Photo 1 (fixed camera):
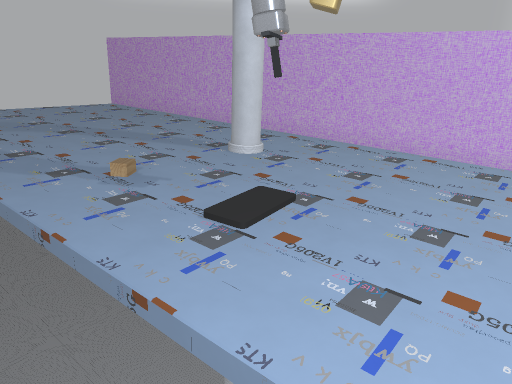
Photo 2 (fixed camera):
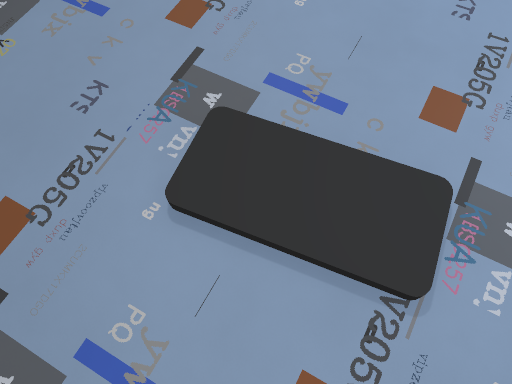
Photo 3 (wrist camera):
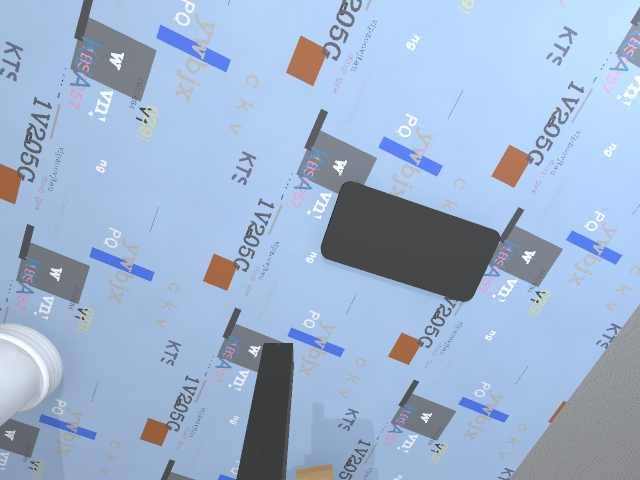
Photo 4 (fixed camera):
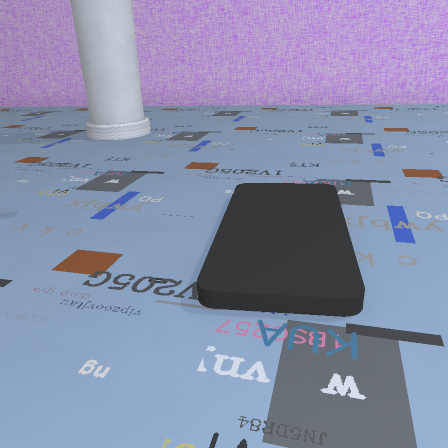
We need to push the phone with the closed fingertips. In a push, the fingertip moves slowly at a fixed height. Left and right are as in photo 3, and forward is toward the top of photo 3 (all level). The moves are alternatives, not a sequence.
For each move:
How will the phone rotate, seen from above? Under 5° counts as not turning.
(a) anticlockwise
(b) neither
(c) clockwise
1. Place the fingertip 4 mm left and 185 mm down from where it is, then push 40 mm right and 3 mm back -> b
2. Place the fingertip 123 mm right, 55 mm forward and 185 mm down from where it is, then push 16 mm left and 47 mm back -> b
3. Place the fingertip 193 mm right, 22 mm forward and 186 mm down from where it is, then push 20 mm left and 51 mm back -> c
